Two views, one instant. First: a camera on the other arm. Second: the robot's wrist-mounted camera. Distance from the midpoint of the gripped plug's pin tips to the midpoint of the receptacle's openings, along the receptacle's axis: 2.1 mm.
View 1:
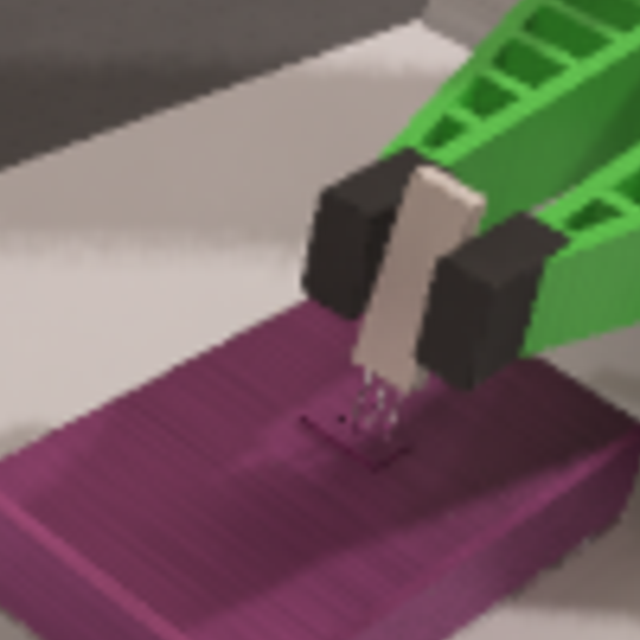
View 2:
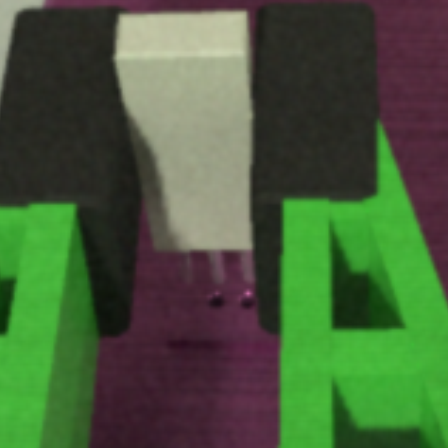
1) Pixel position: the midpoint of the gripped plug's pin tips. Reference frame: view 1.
[370, 426]
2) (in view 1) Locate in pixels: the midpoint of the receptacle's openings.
[356, 428]
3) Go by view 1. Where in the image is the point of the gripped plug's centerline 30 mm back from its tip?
[439, 216]
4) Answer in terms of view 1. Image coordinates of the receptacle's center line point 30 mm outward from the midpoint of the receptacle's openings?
[403, 228]
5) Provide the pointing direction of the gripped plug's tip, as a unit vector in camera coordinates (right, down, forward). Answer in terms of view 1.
[-0.27, 0.81, 0.52]
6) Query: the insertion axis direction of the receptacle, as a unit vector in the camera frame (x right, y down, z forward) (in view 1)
[-0.19, 0.77, 0.62]
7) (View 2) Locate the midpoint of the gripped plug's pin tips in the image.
[218, 277]
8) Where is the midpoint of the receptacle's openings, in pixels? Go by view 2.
[247, 300]
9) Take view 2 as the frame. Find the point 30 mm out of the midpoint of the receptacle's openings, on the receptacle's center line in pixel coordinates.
[227, 50]
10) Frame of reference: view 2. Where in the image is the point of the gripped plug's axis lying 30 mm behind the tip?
[186, 68]
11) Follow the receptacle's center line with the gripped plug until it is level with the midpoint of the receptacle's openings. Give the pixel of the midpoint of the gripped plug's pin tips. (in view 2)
[220, 293]
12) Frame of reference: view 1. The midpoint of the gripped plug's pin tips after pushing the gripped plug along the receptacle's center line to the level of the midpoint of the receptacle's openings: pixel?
[367, 439]
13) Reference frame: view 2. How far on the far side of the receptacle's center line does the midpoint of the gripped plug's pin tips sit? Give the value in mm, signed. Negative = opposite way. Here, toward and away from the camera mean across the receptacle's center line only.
1.0
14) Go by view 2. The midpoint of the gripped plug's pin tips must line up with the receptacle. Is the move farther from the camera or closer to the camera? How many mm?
closer, 1.0 mm
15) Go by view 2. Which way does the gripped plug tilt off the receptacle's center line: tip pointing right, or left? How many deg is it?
right, 1°
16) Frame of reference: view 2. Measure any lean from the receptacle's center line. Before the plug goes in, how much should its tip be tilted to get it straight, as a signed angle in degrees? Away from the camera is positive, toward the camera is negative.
-8°
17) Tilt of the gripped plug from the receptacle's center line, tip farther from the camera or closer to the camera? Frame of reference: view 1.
closer
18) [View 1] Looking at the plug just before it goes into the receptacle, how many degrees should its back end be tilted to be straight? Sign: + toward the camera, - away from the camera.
+6°
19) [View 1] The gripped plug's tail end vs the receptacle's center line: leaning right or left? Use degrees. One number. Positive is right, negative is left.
4
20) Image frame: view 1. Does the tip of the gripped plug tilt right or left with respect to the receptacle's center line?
left
